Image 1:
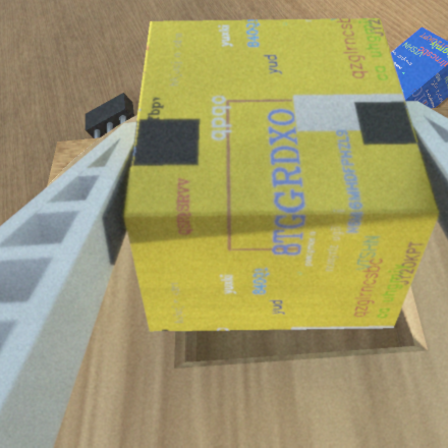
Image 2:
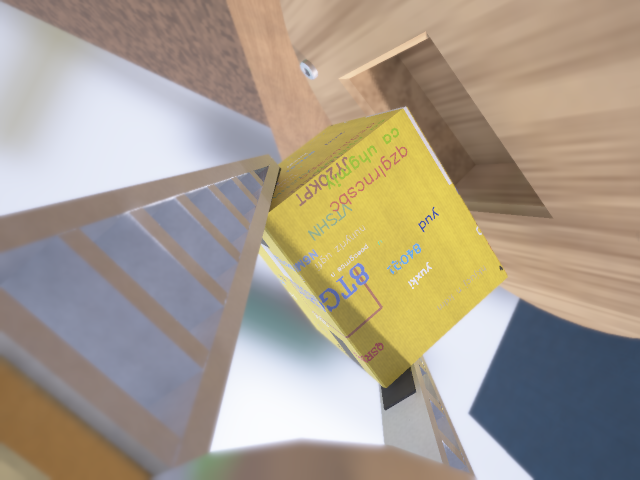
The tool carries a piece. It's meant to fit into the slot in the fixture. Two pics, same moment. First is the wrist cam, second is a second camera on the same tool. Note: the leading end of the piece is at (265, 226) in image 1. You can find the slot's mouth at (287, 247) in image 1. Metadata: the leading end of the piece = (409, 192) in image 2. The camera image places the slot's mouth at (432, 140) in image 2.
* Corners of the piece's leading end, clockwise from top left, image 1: (165, 146), (354, 143), (393, 328), (149, 332)
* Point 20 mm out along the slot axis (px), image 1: (284, 200)
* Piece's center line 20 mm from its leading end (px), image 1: (268, 170)
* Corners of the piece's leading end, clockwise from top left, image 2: (330, 124), (407, 105), (509, 275), (411, 249)
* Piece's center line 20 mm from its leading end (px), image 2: (354, 238)
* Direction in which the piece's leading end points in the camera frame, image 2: [0.76, -0.62, 0.20]
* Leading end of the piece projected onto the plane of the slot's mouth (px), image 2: (449, 152)
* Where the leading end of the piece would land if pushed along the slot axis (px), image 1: (268, 262)
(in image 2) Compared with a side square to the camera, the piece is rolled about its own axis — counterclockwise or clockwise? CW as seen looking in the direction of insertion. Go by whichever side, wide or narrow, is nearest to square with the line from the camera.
Clockwise
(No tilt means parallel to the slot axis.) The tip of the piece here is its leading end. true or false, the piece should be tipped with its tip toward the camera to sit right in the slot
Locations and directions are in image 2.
true
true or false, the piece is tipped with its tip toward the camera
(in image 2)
false
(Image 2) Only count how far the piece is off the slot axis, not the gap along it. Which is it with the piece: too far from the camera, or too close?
Too close to the camera, 2.0 mm.
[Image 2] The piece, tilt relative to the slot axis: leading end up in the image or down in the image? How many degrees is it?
4.9 degrees down
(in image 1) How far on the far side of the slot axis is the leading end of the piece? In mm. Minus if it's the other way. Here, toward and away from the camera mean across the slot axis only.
-3.8
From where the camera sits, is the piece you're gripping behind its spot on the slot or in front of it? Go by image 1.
In front
